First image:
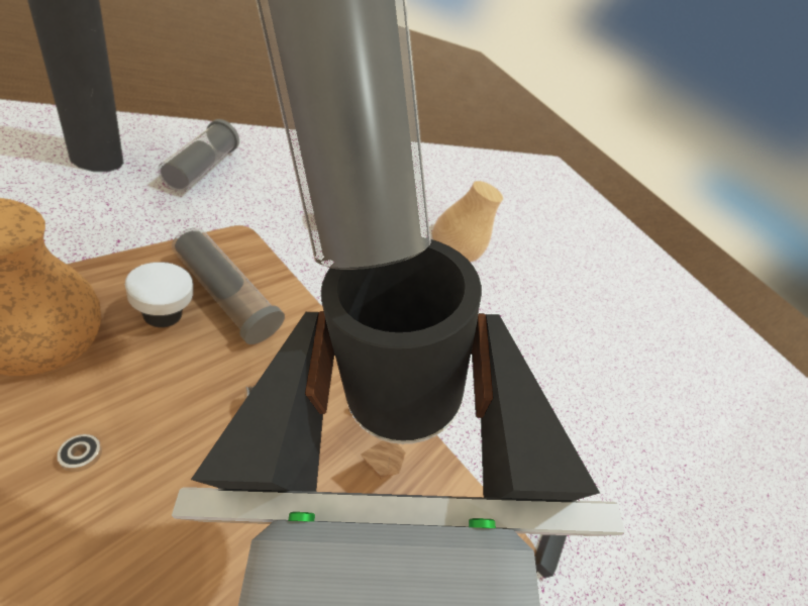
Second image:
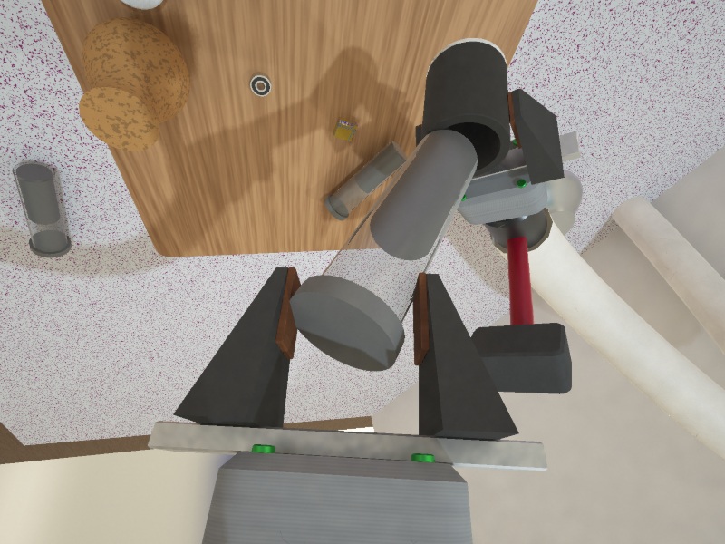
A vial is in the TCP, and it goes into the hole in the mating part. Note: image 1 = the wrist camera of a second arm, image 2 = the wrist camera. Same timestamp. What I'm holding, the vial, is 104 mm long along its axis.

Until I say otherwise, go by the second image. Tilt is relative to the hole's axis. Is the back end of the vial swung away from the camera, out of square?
No

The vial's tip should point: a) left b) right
a

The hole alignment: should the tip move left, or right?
Right

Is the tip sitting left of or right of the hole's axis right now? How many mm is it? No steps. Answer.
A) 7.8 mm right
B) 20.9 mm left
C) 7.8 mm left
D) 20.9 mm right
C
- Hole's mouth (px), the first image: (401, 283)
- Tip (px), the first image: (373, 252)
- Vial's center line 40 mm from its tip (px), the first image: (343, 66)
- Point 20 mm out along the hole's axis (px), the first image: (398, 215)
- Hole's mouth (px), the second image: (463, 150)
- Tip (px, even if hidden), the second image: (446, 159)
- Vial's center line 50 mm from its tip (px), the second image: (407, 223)
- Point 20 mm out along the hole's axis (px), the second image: (463, 184)
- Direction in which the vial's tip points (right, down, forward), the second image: [0.43, -0.68, 0.59]
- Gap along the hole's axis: 6.5 mm
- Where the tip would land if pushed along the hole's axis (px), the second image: (446, 148)
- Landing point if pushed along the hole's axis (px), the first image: (375, 272)
